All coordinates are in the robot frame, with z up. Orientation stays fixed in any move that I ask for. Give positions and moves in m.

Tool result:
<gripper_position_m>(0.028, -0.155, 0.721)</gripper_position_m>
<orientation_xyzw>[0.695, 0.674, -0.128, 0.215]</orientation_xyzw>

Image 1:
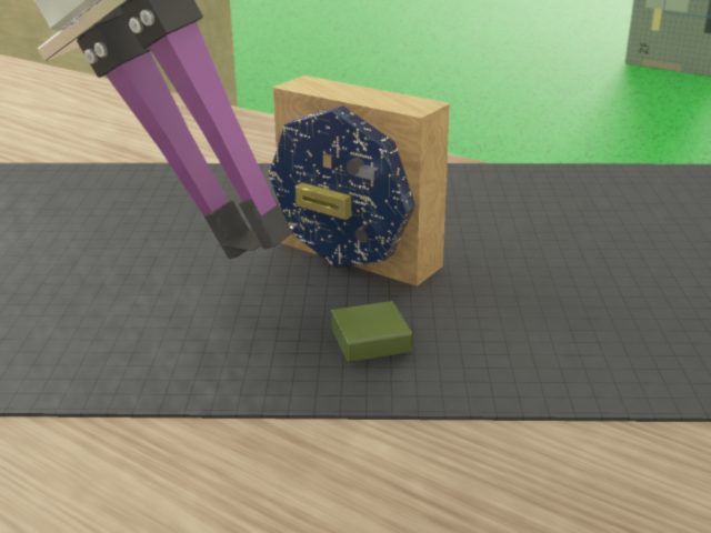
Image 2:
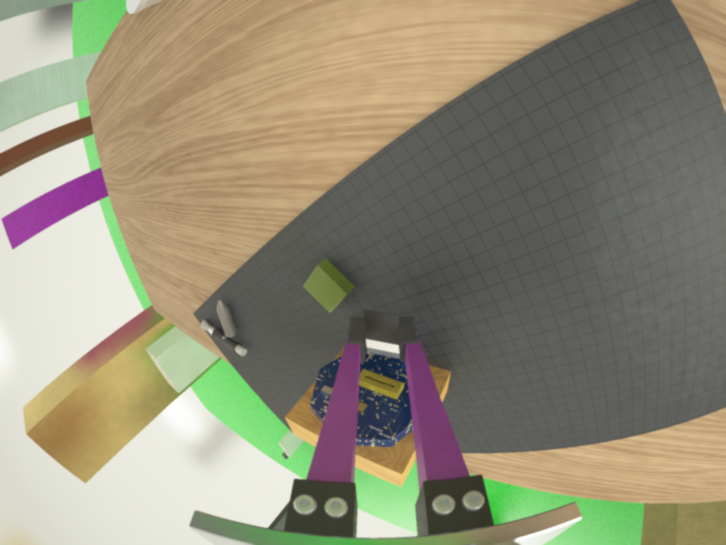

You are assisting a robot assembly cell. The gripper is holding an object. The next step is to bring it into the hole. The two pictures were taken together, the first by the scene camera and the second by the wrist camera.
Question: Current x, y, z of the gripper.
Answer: (0.028, -0.155, 0.721)
